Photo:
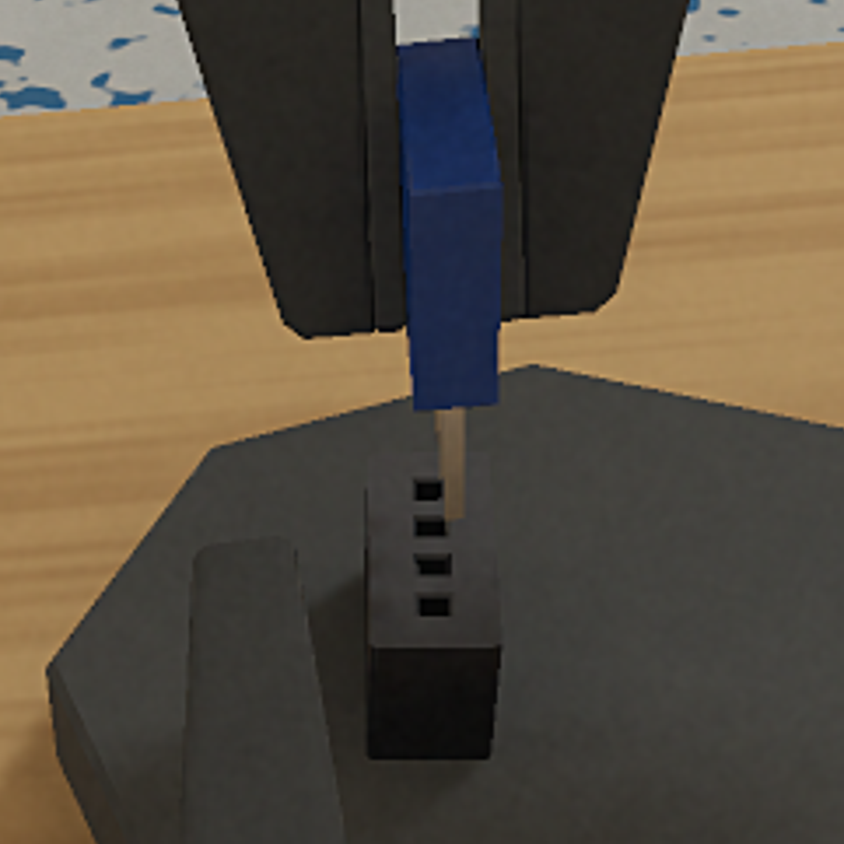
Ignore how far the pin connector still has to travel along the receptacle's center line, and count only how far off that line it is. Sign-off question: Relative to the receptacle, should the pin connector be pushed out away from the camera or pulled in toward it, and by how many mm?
In toward the camera, 1.3 mm

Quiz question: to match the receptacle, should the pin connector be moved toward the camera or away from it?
Toward it

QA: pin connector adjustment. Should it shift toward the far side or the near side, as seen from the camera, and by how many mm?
Near side, 1.3 mm

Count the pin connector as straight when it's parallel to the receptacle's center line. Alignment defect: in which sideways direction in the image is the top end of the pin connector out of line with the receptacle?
Left

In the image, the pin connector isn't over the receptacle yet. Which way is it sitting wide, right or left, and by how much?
Right, 0.8 mm

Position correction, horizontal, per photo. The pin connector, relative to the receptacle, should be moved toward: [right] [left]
Left

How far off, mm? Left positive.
-0.8 mm
